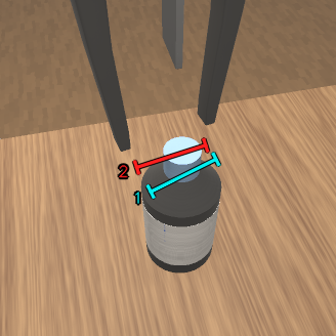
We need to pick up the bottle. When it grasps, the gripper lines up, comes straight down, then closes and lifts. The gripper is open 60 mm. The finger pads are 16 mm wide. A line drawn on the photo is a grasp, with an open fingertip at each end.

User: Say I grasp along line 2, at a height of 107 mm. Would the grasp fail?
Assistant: Yes
